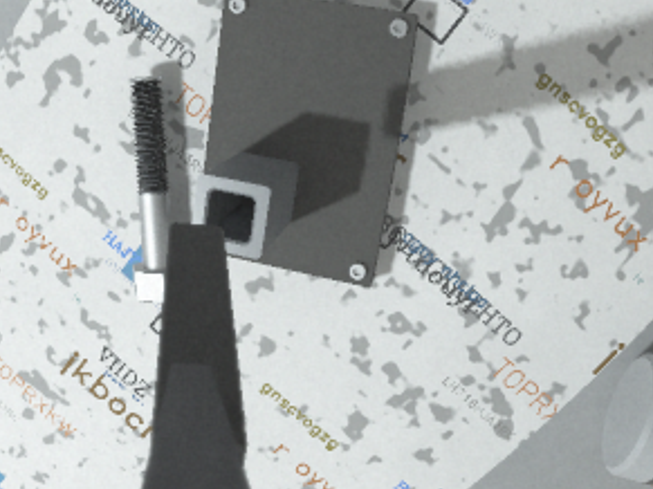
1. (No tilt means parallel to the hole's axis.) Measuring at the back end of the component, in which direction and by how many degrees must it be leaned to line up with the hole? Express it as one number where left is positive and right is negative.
+20°
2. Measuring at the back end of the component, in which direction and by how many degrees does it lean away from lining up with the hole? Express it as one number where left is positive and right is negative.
-20°
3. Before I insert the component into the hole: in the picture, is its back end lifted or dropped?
Dropped
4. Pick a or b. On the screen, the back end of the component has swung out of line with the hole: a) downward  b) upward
a
